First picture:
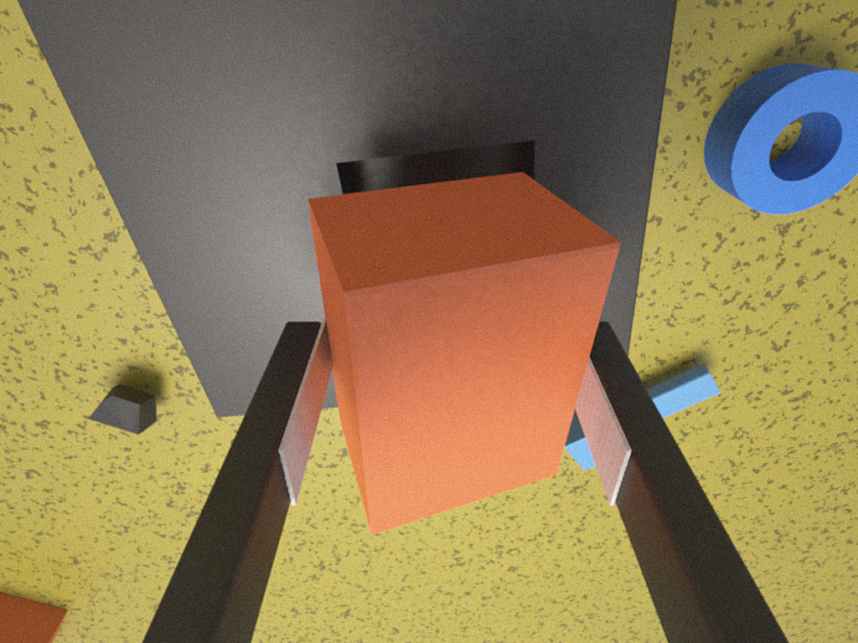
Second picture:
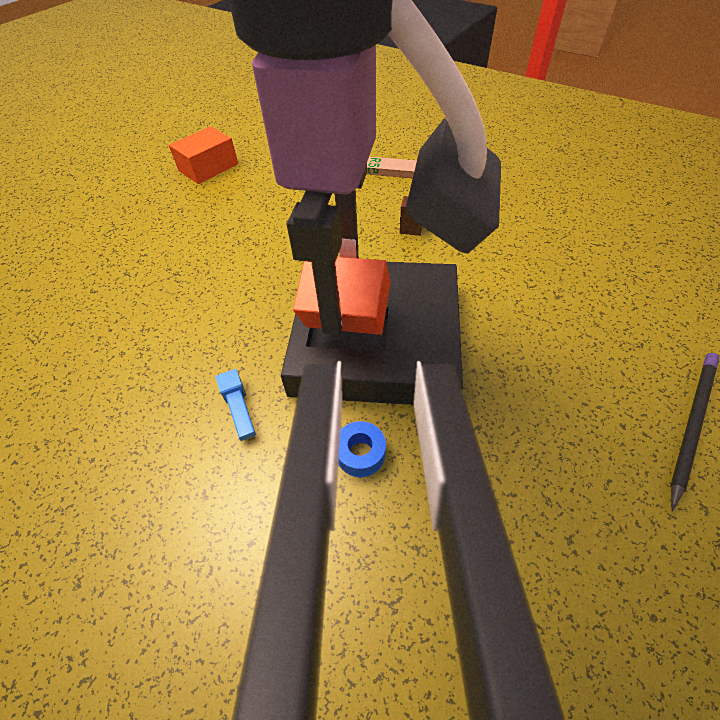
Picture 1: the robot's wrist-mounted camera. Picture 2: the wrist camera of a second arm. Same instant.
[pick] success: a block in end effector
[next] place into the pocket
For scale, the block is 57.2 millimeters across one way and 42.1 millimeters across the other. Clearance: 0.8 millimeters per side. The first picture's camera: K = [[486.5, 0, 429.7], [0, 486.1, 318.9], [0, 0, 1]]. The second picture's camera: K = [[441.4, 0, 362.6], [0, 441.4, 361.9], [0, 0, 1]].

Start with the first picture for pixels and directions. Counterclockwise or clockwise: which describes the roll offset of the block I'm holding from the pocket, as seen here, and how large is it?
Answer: Clockwise, 6°.

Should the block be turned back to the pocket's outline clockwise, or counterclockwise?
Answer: counterclockwise

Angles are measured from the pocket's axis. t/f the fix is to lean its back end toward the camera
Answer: true

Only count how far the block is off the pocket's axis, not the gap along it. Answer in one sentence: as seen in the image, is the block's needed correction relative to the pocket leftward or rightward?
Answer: Its needed correction is rightward.

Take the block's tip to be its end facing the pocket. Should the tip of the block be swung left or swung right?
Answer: It should be swung right.

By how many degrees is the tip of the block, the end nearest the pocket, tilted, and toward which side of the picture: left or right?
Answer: 20° to the left

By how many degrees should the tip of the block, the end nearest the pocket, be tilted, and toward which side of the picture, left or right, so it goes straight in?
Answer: 20° to the right
